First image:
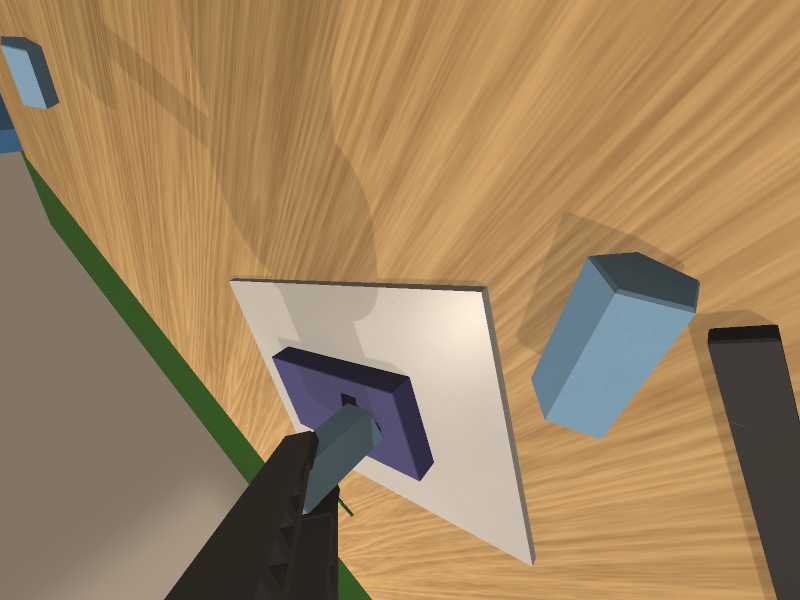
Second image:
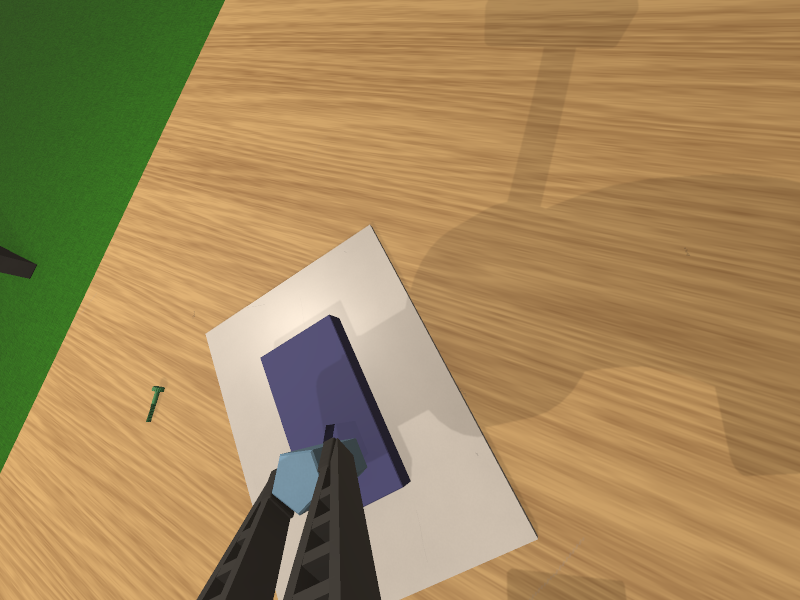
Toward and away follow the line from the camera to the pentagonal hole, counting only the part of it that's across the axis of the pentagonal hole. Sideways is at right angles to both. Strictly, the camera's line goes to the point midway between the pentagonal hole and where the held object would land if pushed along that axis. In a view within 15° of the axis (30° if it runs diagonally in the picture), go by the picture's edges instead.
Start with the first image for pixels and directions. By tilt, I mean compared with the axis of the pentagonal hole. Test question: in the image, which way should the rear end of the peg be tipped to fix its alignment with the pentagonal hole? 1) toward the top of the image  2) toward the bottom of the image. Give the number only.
2

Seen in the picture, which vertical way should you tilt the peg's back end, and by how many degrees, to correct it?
Down, 2°

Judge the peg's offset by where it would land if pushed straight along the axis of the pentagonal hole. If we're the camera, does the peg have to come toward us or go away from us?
away from us

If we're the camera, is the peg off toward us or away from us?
toward us

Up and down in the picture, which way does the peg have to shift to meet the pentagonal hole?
Up

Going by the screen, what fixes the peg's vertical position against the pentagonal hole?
Bring it higher

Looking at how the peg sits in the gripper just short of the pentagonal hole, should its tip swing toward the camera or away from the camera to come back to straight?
Its tip should swing 2° toward the camera.
